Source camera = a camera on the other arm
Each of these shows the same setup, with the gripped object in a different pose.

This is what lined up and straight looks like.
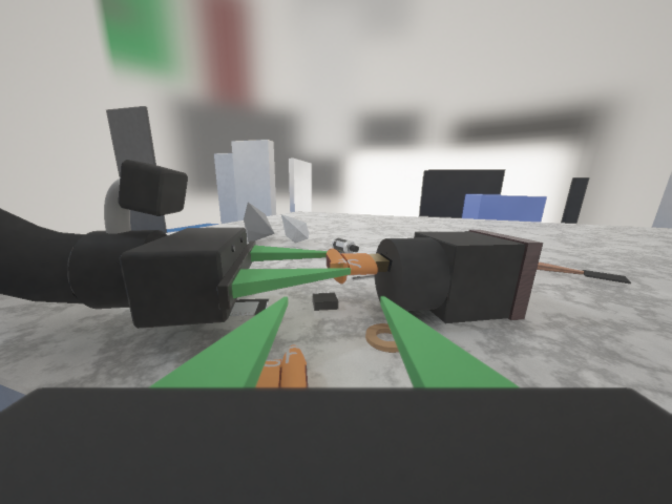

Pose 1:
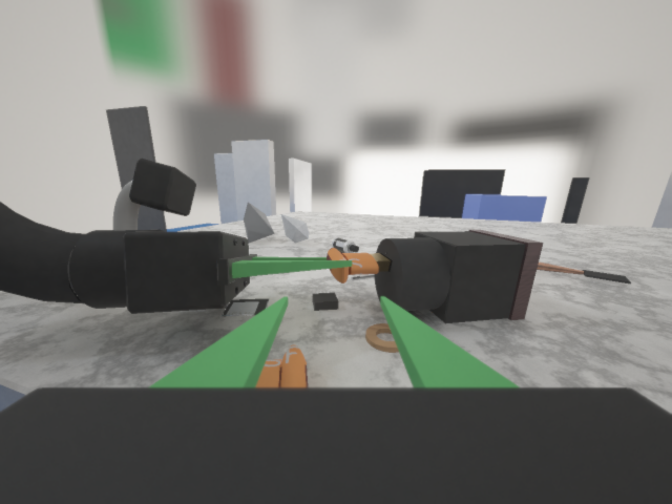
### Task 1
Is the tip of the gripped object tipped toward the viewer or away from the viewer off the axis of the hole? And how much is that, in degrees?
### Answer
0°
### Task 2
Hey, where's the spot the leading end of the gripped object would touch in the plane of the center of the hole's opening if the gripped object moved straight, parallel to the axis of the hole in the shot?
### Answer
(385, 262)
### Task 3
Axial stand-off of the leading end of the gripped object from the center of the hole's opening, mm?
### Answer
1.1 mm

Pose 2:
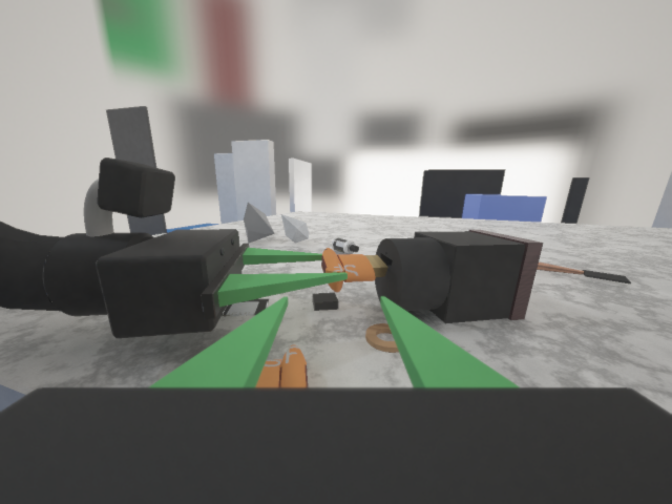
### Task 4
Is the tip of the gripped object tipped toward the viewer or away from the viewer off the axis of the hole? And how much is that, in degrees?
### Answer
0°
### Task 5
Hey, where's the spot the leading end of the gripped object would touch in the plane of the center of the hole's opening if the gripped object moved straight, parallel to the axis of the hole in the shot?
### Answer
(389, 265)
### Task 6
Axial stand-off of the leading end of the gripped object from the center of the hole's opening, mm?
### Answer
7.0 mm

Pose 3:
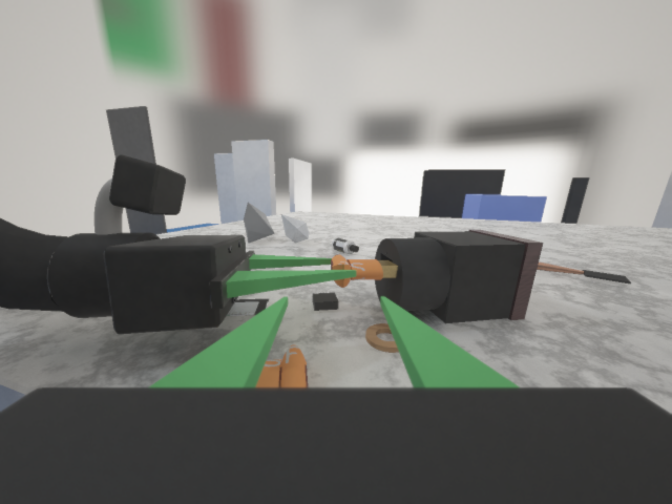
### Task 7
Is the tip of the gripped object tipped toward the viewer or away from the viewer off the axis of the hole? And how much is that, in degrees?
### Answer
Toward, 7°
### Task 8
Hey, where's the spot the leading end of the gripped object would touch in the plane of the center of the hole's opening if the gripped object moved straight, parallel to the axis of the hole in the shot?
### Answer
(394, 268)
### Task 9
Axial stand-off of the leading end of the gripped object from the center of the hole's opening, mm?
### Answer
1.7 mm

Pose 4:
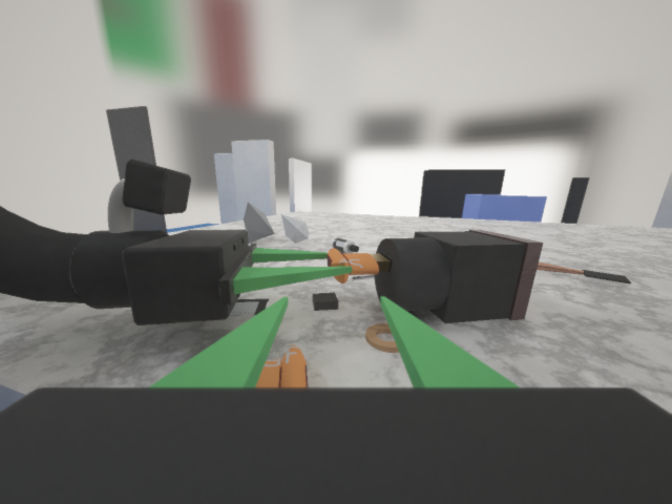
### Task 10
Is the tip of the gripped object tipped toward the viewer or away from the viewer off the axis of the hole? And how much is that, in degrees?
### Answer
0°
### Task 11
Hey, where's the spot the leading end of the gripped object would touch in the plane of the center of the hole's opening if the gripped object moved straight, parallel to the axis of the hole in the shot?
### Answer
(385, 262)
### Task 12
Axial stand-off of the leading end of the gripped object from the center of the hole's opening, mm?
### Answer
0.8 mm

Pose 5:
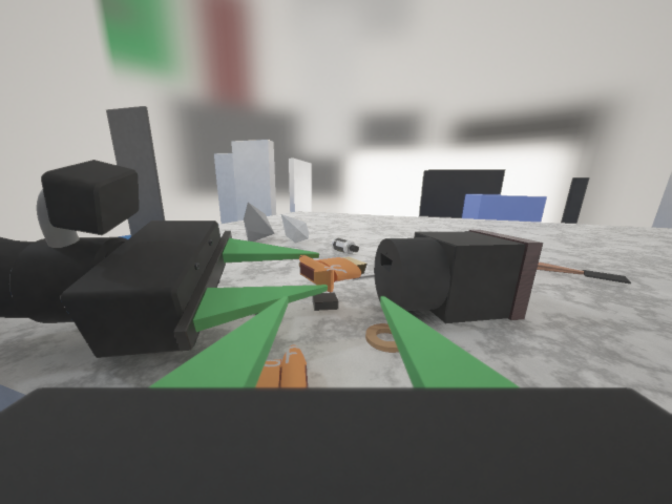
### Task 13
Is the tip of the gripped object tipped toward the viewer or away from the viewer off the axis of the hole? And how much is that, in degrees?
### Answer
Away, 21°
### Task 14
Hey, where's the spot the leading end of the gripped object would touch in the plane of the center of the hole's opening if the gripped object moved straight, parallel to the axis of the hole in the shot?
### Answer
(383, 264)
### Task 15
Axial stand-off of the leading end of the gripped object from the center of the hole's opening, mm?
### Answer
24.0 mm

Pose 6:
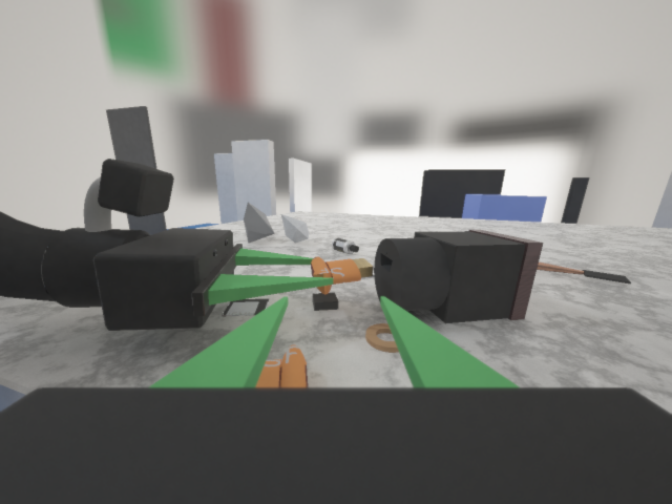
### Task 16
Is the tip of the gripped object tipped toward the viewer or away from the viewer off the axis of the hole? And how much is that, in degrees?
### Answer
Toward, 1°
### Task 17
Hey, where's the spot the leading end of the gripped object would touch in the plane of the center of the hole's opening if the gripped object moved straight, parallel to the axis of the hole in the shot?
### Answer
(385, 266)
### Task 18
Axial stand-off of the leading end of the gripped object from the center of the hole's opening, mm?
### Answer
15.2 mm

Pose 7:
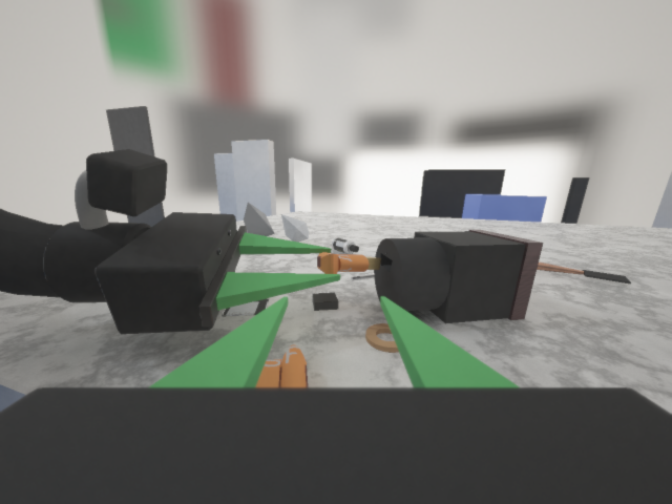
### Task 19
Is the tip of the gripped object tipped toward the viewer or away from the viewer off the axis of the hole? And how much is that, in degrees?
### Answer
0°
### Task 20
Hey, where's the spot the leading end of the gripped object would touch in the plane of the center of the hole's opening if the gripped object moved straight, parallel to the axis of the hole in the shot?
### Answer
(386, 262)
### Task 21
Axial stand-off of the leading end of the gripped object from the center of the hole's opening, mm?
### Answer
9.9 mm
